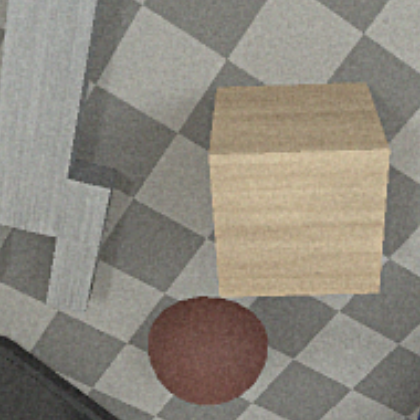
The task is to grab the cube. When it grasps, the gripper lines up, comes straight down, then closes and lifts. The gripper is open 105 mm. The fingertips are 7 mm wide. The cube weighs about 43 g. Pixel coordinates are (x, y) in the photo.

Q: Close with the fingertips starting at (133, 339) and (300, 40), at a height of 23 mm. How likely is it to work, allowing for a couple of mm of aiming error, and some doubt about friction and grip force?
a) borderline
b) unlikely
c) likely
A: b
